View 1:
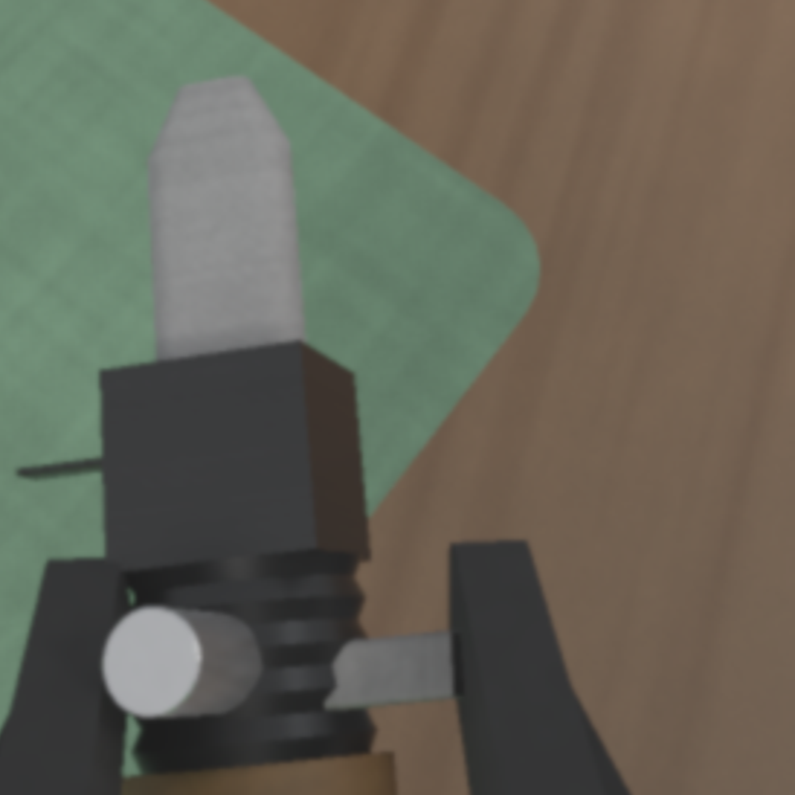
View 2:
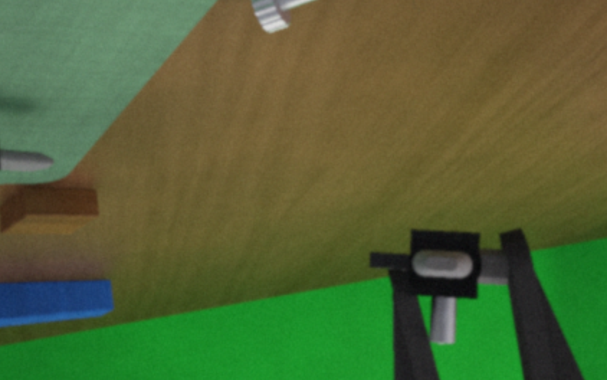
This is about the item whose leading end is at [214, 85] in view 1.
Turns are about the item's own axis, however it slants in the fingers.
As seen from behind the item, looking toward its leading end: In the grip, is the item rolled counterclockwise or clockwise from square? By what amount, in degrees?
18 deg counterclockwise
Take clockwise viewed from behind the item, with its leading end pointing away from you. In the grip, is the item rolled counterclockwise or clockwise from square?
counterclockwise
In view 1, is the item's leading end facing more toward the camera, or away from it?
away
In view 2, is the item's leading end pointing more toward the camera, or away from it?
toward
